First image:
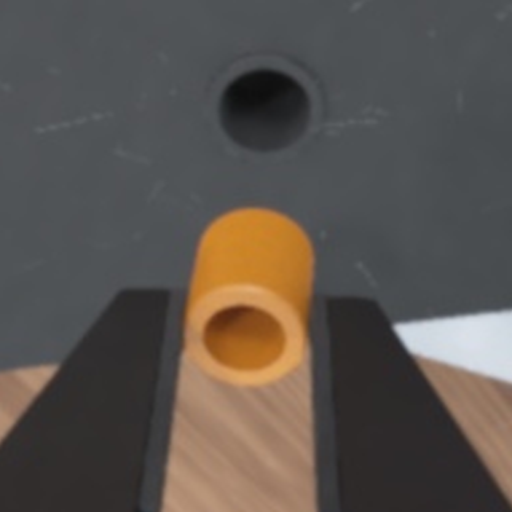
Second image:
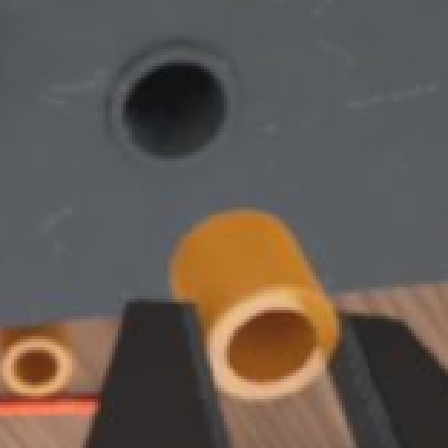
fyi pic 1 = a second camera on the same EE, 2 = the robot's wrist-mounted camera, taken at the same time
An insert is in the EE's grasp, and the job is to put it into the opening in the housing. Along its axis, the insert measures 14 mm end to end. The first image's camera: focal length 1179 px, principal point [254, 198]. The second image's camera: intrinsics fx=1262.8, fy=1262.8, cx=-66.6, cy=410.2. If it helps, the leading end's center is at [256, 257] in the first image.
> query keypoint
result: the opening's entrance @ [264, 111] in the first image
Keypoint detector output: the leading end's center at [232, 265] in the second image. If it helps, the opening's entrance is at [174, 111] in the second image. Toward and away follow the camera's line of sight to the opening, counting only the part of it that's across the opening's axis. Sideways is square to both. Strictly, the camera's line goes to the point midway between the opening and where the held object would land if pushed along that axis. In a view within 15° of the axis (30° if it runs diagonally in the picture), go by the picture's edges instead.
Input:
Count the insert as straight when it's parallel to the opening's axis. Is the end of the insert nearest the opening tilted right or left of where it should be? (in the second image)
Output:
left
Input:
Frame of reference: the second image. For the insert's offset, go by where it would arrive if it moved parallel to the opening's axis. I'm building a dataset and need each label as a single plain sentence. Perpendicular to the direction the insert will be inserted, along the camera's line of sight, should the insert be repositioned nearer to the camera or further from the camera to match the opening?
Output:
It should be repositioned nearer to the camera.
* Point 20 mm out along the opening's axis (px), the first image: [263, 188]
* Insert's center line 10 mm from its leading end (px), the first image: [247, 313]
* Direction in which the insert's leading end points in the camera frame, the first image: [0.08, -0.52, 0.85]
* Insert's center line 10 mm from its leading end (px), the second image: [259, 321]
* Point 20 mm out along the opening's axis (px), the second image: [201, 188]
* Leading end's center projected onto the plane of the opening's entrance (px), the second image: [179, 116]
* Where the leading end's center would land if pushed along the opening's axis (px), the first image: [259, 107]
